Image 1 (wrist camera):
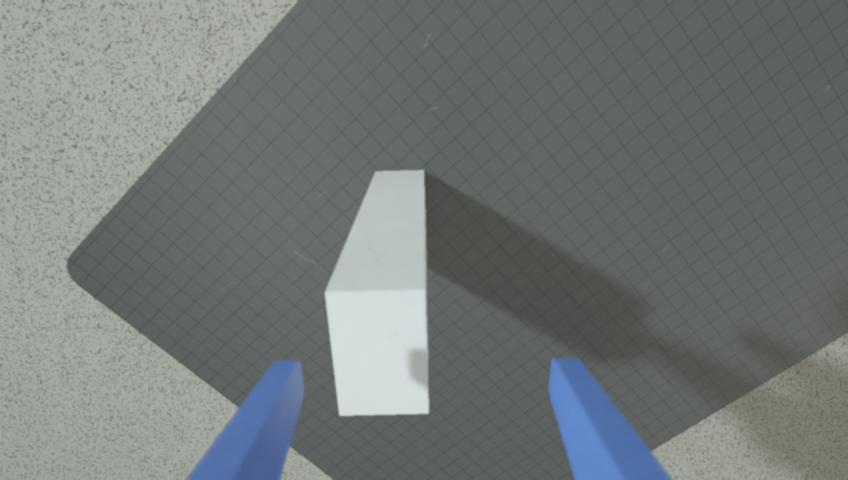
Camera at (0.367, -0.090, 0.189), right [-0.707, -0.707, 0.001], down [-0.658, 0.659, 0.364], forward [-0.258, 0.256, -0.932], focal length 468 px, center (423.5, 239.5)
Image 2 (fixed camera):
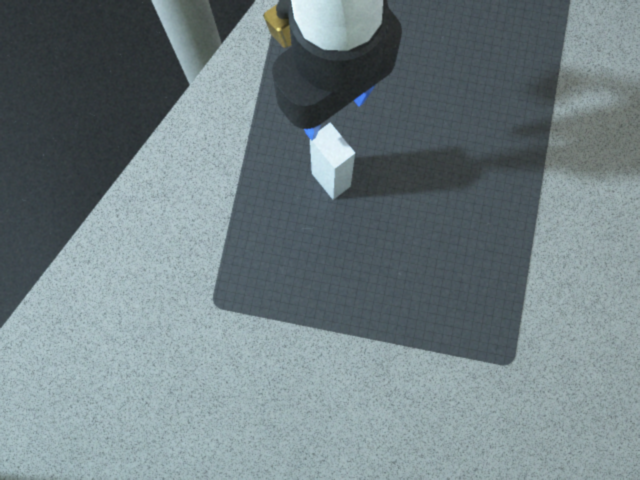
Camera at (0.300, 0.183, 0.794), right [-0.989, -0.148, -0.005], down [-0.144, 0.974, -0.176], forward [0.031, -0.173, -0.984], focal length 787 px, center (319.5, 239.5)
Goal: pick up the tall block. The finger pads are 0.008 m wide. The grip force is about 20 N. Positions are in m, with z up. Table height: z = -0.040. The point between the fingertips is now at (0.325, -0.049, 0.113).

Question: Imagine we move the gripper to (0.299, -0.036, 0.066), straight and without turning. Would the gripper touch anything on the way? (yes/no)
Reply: yes

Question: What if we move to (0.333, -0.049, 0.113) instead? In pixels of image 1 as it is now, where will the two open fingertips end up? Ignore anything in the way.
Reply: (270, 351) and (524, 349)
